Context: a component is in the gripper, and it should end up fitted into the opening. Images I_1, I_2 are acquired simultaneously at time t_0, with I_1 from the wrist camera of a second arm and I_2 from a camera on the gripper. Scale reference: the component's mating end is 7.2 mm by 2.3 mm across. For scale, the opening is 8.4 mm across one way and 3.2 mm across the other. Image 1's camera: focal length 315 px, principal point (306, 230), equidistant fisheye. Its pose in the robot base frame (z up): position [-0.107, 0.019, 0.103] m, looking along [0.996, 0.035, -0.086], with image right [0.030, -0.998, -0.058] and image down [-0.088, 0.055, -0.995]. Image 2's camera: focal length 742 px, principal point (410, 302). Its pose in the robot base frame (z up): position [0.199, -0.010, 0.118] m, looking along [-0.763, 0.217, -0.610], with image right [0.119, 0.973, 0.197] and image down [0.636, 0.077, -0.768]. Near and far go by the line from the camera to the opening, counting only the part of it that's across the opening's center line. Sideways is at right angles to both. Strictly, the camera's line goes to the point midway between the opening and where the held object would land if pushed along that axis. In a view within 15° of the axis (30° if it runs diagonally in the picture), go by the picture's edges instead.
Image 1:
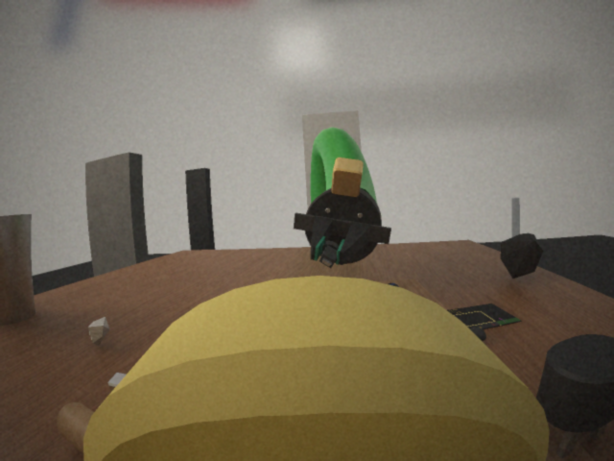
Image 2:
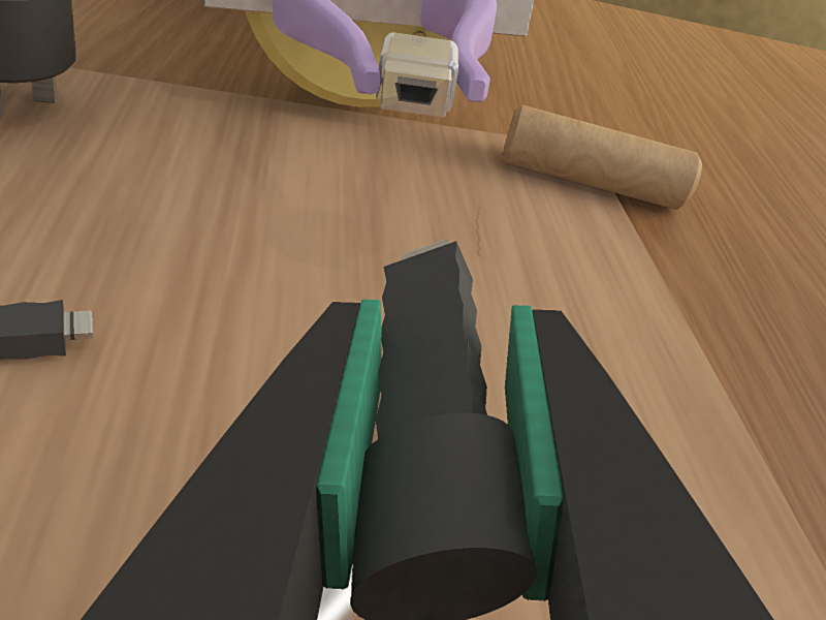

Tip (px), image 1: (326, 263)
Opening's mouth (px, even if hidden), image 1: (317, 292)
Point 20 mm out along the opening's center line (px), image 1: (322, 281)
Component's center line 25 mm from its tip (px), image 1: (329, 255)
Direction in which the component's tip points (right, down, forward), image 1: [-0.16, 0.16, -0.97]
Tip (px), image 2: (427, 252)
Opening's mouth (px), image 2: (415, 94)
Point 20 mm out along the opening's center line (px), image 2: (411, 129)
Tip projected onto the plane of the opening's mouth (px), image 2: (434, 101)
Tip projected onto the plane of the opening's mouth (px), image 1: (308, 294)

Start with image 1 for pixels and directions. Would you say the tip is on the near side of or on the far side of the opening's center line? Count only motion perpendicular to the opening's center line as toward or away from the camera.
Far side

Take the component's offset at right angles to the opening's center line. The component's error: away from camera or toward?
Away from the camera.

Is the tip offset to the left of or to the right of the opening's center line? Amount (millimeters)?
3.4 mm left

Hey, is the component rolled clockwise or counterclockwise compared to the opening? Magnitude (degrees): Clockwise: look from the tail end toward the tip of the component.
30° counterclockwise

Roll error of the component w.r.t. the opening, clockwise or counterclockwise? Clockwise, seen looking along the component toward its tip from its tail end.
Counterclockwise

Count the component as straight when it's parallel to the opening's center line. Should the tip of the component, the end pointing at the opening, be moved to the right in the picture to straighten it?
No
